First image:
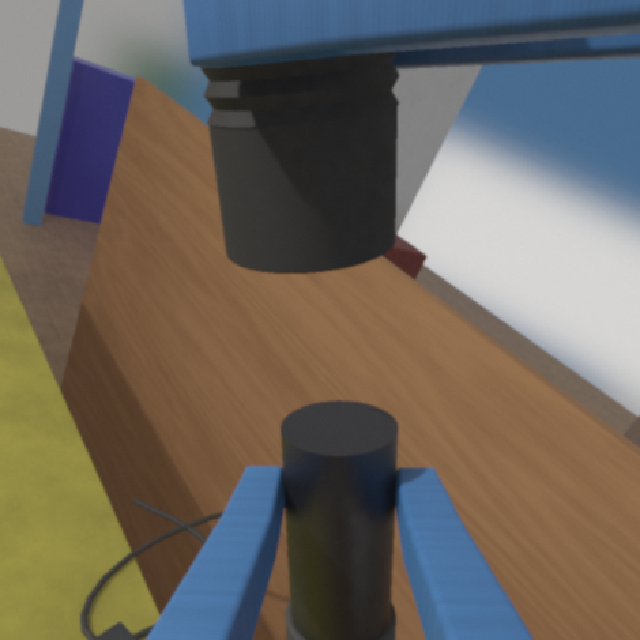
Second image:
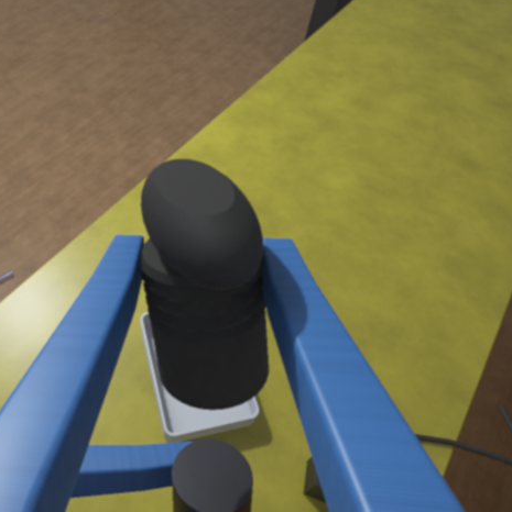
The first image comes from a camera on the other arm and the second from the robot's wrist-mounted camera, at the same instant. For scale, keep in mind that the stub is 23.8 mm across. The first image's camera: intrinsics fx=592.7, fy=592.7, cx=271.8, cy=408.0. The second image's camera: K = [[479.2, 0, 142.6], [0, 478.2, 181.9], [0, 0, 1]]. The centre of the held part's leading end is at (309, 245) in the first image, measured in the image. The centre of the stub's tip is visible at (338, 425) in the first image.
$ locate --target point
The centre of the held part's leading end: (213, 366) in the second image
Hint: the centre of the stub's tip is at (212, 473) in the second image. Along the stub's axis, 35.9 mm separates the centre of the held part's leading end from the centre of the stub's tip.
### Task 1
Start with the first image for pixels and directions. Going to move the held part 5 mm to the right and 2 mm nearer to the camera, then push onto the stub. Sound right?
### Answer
No. Swing the held part's back end 6° further from the camera, pivoting on its leading end. Then make that move, and slide it straight on.
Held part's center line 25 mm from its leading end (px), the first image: (300, 88)
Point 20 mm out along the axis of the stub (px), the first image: (338, 332)
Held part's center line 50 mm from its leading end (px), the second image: (193, 204)
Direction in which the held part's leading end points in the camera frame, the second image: [0.15, 0.92, 0.37]
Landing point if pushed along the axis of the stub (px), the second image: (211, 458)
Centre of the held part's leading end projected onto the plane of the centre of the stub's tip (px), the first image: (314, 422)
